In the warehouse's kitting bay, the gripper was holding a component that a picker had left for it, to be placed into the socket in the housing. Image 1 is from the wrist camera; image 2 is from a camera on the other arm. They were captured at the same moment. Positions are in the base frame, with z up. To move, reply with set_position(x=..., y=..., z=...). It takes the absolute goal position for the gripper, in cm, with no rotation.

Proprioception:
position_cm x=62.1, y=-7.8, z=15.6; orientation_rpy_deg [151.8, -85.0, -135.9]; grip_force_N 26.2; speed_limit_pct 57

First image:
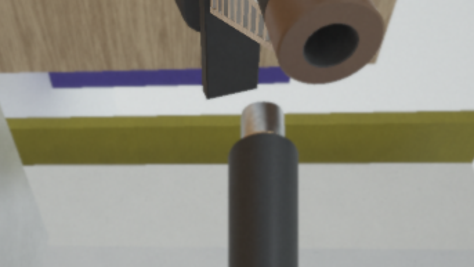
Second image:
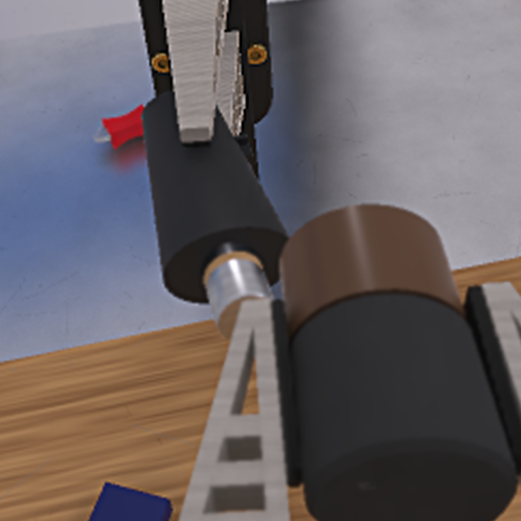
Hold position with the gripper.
set_position(x=62.1, y=-7.8, z=15.6)
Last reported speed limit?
57%
